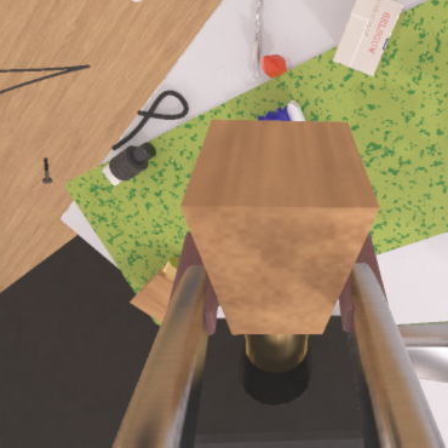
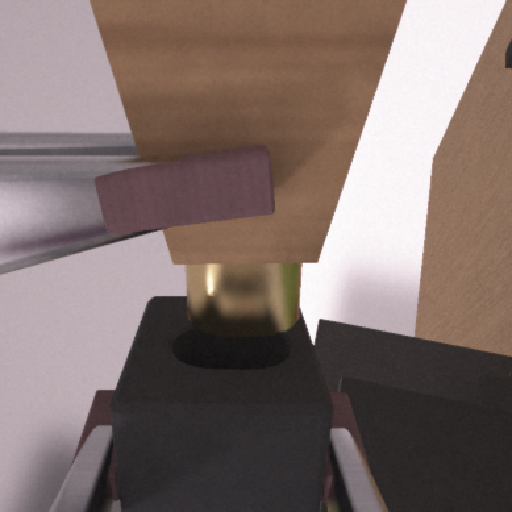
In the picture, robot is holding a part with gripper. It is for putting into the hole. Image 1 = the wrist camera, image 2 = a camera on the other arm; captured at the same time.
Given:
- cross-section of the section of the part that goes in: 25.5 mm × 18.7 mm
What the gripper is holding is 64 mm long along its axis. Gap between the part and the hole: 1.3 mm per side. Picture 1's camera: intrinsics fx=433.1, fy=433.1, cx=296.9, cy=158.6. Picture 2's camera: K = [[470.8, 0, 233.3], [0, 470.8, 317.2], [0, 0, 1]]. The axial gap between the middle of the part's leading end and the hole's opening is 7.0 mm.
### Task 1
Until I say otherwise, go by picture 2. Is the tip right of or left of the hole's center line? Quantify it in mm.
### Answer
3 mm right
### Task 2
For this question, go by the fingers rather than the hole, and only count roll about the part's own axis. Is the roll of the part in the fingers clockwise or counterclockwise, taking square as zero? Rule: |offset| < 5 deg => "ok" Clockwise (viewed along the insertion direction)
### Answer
ok
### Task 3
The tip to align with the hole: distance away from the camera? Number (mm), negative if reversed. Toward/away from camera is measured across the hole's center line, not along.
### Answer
0
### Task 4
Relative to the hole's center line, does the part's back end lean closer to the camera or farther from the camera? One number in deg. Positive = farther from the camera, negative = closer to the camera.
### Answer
-1.2
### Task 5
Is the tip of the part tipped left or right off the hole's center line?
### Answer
right
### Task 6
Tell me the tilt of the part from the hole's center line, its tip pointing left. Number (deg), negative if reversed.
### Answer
-1.7
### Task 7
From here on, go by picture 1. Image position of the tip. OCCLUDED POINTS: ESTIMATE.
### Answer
[276, 338]
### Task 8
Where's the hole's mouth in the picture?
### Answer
[275, 361]
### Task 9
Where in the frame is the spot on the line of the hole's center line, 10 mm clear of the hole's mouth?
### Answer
[275, 338]
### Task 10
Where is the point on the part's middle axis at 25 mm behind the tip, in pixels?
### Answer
[277, 276]
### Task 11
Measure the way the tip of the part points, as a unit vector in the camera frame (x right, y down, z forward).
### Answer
[-0.04, 0.89, 0.45]
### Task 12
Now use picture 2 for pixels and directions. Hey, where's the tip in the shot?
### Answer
[243, 317]
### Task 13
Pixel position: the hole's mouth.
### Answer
[230, 343]
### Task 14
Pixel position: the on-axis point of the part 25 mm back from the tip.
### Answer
[243, 209]
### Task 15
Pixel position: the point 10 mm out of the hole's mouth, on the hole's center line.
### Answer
[231, 304]
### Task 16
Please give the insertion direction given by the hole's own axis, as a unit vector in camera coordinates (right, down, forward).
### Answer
[-0.02, 0.90, 0.44]
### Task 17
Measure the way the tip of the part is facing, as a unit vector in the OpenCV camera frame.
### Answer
[0.01, 0.89, 0.46]
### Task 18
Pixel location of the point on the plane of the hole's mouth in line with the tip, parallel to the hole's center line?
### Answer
[242, 344]
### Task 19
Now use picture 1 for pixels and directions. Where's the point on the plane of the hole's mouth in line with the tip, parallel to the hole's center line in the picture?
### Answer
[276, 354]
